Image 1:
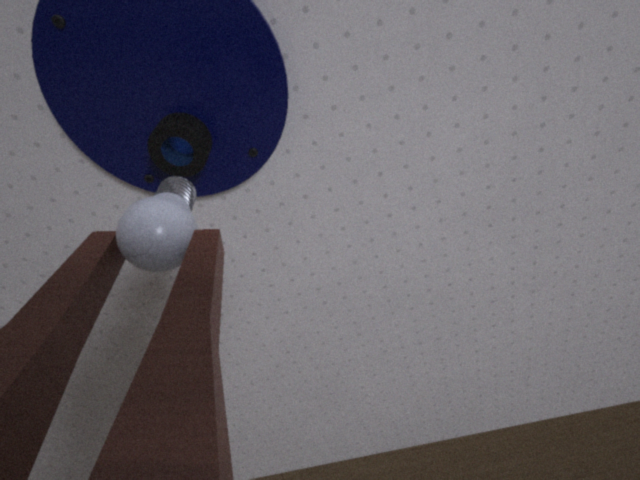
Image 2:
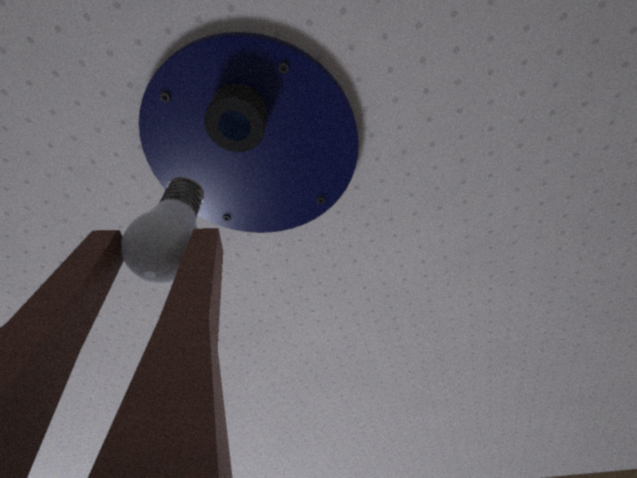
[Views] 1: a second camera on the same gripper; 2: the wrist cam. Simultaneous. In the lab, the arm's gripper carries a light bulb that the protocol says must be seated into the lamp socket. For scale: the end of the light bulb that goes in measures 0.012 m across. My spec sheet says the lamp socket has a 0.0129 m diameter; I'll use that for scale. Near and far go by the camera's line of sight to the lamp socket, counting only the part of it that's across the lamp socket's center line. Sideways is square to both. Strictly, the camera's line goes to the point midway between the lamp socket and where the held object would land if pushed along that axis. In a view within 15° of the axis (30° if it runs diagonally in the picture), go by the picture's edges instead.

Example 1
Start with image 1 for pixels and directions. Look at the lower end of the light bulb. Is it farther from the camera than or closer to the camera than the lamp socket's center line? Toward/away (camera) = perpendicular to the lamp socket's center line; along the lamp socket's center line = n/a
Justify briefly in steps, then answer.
Image 1: leading end at [178, 192], lamp socket at [177, 151]
Image 2: leading end at [186, 190], lamp socket at [234, 126]
Let g be the gap along the axis, d the offset away from image 1's camera, and s the offset to the right in image 1
s ≈ 6.3 mm
In image 1 it looks 11.3 mm out along the axis: 0.48 g + 0.87 d - 0.03 s = 11.3
In image 2 it looks 24.8 mm out along the axis: 0.47 g - 0.87 d - 0.15 s = 24.8
Solving: g = 39.2 mm, d = -8.4 mm
Answer: closer
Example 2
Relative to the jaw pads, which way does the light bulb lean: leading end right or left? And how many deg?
left, 4°
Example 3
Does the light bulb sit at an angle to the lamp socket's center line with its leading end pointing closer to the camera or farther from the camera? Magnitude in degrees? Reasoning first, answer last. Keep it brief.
If it were straight, the light bulb would be seen about 34° from end-on
It's seen about 30° from end-on
Its rear end leans 34 - 30 = 4° closer to the camera, so its leading end points farther from the camera
Answer: farther, 4°
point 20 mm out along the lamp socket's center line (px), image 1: [164, 174]
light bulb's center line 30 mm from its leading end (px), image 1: [153, 244]
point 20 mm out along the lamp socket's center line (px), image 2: [225, 151]
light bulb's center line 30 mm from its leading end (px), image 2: [156, 259]
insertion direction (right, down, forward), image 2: [-0.01, -0.67, 0.74]
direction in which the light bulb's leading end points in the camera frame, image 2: [0.03, -0.71, 0.70]
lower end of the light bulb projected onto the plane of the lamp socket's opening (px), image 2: [210, 134]
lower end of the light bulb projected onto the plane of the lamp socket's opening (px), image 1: [200, 143]
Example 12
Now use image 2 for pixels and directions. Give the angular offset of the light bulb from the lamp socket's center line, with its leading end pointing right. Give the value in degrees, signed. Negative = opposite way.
0
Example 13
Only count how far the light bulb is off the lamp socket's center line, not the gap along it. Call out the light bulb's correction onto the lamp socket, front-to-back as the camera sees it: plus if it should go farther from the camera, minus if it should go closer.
-7.6 mm
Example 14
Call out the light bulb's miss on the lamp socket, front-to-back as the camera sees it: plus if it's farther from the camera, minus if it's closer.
+7.6 mm
